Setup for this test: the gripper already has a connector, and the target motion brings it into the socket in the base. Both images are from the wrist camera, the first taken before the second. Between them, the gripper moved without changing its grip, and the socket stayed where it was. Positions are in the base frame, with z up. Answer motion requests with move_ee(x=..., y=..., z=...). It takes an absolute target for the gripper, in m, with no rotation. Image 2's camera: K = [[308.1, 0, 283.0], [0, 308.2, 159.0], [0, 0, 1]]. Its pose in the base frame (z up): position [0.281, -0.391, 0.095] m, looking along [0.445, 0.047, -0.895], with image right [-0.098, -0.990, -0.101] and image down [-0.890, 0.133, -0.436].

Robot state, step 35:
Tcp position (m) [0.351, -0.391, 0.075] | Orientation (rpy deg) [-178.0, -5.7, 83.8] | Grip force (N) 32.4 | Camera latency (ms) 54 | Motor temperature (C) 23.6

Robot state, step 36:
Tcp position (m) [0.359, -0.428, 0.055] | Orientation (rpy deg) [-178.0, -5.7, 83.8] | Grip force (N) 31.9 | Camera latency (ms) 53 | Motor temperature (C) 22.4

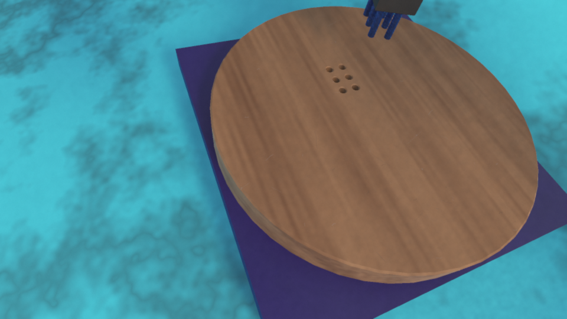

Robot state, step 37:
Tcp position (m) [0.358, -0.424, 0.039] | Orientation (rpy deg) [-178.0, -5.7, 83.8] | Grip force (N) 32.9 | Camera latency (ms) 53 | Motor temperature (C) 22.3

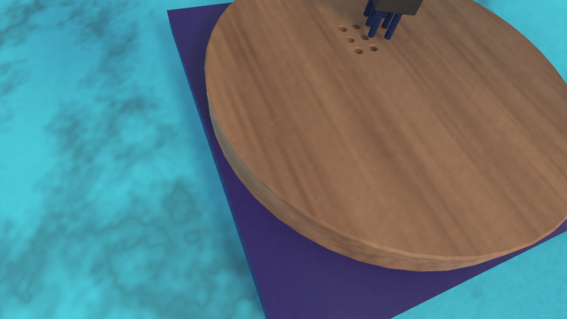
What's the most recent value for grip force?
32.9 N

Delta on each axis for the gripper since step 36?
[-0.001, 0.004, -0.016]
